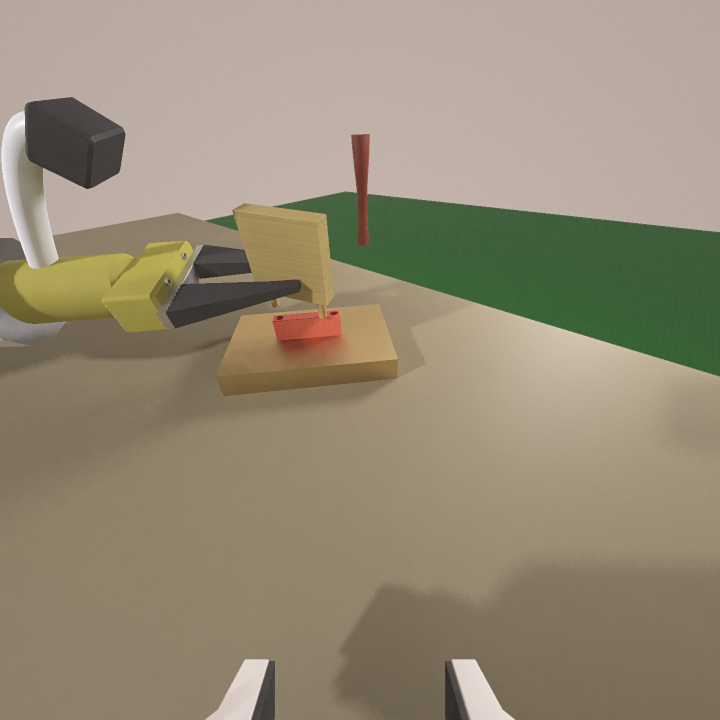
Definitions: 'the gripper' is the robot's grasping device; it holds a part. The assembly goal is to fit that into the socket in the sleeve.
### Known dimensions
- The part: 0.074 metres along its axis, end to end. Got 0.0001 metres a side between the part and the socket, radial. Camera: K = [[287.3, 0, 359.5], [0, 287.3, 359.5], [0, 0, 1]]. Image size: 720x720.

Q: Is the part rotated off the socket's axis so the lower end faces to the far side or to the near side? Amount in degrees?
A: far side, 9°
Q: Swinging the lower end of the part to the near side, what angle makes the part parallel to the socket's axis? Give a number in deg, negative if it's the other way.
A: 9
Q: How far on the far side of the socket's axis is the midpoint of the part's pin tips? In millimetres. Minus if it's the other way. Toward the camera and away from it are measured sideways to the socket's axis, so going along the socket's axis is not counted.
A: 6
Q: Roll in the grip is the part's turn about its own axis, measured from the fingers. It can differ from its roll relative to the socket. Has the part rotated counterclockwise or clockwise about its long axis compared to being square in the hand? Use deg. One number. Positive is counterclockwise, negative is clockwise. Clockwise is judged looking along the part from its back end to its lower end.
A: -27
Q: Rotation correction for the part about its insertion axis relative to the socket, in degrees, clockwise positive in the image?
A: -27
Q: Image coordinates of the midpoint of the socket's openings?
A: x=306, y=315
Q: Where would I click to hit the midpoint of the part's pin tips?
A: x=298, y=310
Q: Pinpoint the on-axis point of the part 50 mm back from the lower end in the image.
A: x=286, y=250
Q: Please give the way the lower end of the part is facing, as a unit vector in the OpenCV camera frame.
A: [0.01, 0.68, 0.73]
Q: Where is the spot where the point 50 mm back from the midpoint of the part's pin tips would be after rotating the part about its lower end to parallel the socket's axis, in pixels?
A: x=286, y=245
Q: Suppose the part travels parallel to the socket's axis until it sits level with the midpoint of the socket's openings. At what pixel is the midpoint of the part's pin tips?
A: x=299, y=313
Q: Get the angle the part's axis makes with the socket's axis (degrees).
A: 9°
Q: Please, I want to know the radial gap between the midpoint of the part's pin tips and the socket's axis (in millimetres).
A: 8 mm
